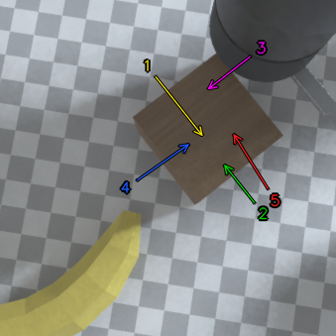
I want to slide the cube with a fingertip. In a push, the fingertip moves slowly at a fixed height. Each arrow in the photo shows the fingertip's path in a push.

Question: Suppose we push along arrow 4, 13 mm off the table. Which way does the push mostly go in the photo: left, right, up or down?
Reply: right

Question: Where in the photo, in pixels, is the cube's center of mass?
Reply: (205, 132)

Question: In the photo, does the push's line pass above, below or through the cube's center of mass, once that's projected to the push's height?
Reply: Through it

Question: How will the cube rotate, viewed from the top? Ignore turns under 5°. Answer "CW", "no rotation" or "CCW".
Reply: no rotation
